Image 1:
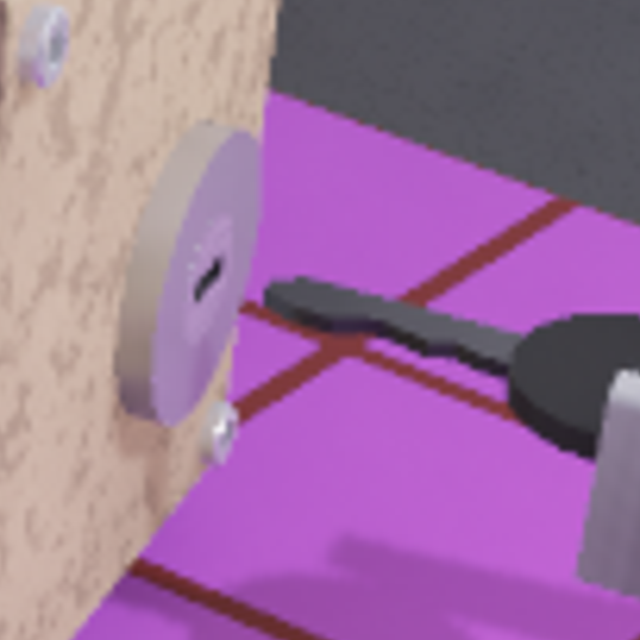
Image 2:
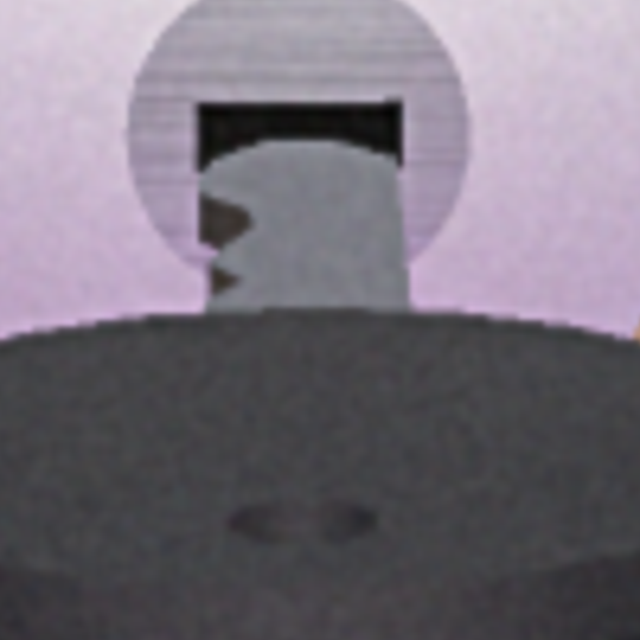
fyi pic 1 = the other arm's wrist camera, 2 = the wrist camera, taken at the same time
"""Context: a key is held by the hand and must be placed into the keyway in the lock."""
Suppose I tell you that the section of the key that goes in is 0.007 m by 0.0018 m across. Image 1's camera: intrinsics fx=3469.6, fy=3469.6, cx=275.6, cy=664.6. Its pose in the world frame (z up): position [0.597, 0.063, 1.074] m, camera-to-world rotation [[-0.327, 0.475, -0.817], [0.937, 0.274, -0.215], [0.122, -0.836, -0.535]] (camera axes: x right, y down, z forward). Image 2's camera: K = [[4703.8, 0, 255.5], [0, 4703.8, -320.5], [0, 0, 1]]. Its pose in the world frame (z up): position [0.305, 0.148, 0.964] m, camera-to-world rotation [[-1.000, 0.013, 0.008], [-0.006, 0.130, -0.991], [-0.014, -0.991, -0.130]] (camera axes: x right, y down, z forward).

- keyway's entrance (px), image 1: [208, 278]
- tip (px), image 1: [267, 291]
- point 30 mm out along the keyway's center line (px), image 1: [501, 357]
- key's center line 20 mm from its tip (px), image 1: [463, 344]
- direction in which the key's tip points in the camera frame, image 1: [-0.94, -0.27, 0.22]
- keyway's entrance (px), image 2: [298, 135]
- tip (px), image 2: [298, 165]
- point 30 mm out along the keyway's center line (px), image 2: [301, 352]
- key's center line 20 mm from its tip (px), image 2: [300, 309]
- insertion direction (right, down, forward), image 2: [0.01, -0.13, 0.99]
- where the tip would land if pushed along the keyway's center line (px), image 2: [298, 127]
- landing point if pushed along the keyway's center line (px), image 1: [208, 275]
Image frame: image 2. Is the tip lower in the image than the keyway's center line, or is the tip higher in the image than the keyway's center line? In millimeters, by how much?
higher, 0.3 mm
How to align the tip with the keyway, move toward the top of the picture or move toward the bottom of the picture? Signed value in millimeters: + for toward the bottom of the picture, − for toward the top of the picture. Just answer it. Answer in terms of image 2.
0.3
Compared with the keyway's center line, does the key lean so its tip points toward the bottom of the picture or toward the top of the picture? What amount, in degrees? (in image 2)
0°
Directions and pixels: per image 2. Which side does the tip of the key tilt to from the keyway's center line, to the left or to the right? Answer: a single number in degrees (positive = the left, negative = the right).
0
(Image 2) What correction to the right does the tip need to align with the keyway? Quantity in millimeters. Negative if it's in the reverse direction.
0.0
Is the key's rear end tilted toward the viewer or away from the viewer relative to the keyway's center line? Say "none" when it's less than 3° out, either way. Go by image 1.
none
